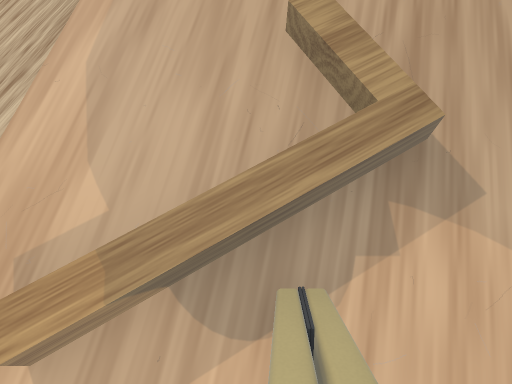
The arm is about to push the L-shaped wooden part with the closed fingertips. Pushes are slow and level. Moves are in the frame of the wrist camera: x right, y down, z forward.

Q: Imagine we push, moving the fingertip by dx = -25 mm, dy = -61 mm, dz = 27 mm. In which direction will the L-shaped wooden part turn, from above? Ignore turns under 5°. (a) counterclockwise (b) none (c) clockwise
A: c

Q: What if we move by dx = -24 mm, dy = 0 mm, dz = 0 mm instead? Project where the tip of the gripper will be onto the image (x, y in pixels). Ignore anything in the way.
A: (225, 307)

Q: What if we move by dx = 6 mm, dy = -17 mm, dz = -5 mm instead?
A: (321, 256)
